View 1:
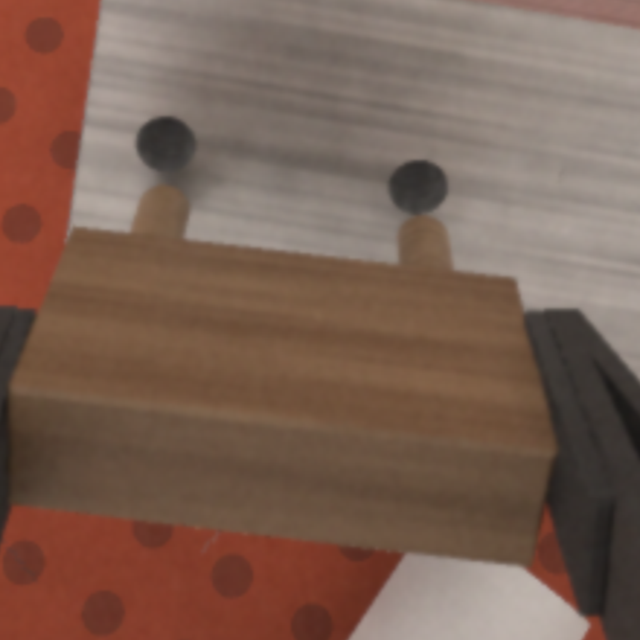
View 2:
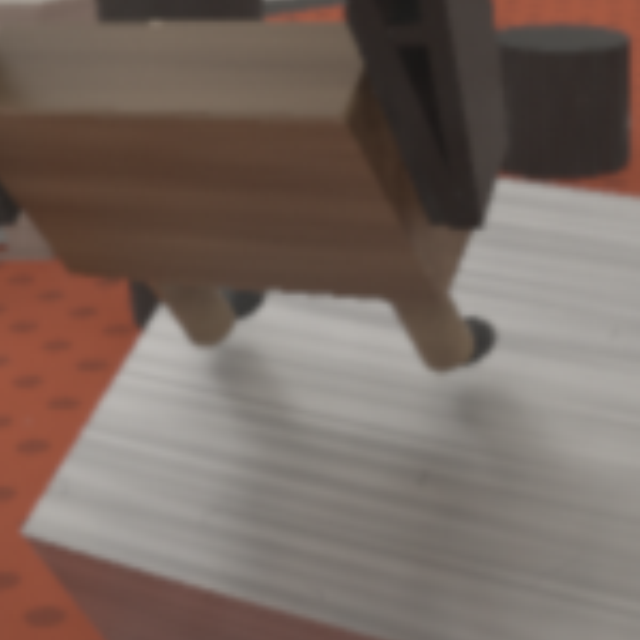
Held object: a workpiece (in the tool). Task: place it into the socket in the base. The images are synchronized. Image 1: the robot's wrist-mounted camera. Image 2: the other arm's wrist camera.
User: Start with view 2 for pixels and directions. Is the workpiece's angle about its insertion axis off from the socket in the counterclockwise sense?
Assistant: Yes.
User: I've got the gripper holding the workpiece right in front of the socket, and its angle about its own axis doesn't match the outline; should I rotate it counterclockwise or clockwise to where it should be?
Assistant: Rotate it 4° clockwise.
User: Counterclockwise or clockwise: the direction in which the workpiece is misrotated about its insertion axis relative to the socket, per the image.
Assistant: counterclockwise
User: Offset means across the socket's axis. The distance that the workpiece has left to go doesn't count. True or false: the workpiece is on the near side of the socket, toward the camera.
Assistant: True
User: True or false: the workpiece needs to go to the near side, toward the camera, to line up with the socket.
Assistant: False
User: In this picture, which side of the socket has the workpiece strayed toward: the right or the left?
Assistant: It has strayed toward the left.
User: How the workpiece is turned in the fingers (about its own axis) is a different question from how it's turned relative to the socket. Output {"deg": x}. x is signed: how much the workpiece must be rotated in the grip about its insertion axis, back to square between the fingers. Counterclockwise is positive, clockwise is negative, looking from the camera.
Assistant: {"deg": 6}
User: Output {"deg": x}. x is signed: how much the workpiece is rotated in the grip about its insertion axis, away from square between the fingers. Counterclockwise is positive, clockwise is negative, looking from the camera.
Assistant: {"deg": -6}
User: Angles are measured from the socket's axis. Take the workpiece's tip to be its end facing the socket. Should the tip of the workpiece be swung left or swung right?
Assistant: It should be swung left.
